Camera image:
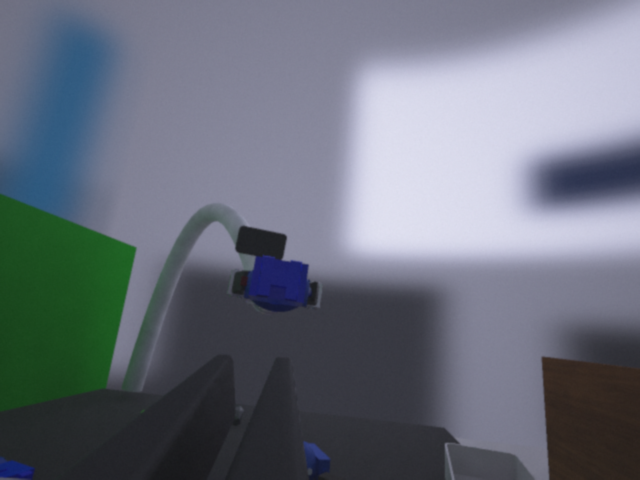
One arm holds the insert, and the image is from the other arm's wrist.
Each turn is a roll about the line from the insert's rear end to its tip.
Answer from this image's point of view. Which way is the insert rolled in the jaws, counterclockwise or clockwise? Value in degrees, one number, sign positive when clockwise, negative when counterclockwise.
0
